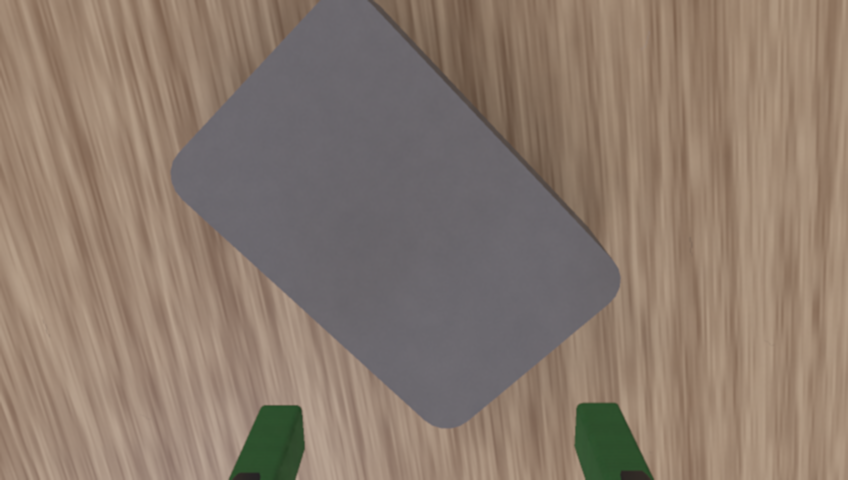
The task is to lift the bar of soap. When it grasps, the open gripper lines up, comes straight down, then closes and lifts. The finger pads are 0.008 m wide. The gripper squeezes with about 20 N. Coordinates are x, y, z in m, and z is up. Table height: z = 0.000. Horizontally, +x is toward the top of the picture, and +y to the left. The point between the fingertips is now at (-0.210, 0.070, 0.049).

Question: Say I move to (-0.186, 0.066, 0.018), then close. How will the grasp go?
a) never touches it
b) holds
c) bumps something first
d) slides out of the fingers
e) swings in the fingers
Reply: c

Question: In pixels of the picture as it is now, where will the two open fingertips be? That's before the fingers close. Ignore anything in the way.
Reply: (338, 259) and (570, 256)

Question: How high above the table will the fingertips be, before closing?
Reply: 0.018 m
